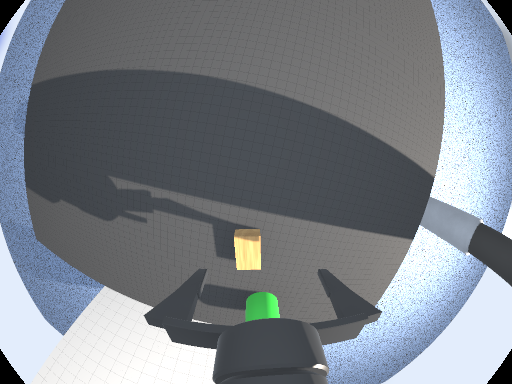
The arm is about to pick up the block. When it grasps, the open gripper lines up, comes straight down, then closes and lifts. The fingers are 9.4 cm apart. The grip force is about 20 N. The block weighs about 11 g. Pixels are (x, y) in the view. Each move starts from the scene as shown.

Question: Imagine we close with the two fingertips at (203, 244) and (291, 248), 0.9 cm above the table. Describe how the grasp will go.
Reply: It's held firmly, and lifts cleanly.

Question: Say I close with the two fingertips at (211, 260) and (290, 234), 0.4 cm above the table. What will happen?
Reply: It's held firmly, and lifts cleanly.

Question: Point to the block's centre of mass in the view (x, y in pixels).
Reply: (248, 249)

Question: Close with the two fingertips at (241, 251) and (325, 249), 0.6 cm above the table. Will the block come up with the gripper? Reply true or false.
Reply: false

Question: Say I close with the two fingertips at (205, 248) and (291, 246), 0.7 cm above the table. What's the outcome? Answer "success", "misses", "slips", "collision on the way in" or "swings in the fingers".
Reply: success

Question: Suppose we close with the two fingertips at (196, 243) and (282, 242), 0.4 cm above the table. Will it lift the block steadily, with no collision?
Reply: Yes.

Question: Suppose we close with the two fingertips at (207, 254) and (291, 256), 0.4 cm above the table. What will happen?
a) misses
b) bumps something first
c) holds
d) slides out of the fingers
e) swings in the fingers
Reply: c

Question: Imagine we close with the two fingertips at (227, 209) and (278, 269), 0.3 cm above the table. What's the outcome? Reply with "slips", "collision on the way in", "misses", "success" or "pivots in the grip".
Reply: slips

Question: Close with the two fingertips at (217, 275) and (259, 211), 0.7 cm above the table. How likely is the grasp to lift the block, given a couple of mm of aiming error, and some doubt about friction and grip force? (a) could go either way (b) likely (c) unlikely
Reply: c

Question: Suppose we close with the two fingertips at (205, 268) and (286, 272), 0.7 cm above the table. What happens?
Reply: The fingers miss it, and close on air.

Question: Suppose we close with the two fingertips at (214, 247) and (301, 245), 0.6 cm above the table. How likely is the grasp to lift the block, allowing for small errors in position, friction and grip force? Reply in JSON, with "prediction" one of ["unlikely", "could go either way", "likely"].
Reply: {"prediction": "likely"}
